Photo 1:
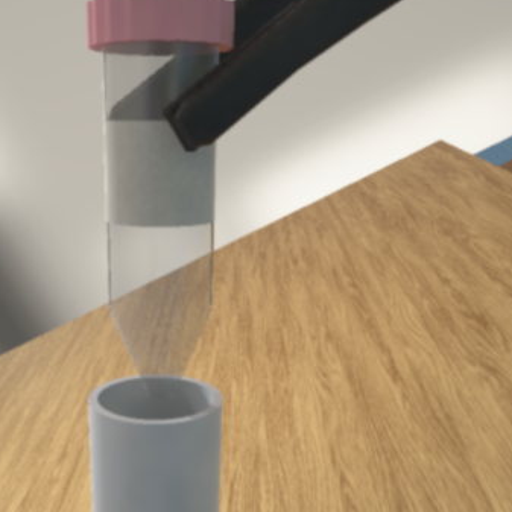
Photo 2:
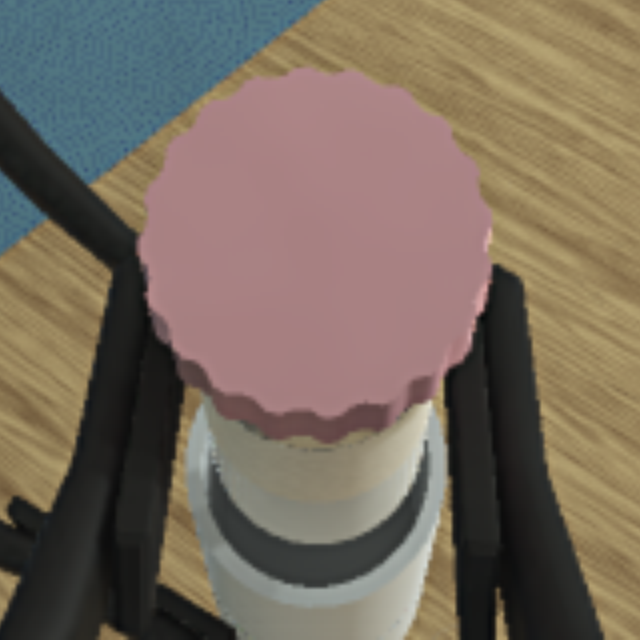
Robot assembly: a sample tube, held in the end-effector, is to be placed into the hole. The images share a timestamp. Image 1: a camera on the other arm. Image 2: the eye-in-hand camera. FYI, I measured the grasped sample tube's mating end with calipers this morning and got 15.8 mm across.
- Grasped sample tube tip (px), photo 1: (160, 394)
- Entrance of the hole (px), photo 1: (155, 396)
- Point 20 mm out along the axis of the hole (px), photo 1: (155, 271)
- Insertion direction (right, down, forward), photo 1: [0.00, 0.95, 0.31]
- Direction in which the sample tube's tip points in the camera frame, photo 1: [0.00, 0.95, 0.31]
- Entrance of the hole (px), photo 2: (316, 462)
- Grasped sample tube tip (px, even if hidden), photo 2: (318, 474)
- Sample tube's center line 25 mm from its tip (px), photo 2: (317, 387)
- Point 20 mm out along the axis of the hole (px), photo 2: (315, 393)
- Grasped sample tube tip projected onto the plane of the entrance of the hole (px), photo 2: (318, 475)
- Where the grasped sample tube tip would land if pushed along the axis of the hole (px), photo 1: (160, 395)
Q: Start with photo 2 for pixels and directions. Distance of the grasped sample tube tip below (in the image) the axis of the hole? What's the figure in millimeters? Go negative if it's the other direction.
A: 1.0
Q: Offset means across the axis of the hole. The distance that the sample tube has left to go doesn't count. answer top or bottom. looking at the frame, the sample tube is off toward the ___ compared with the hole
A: bottom
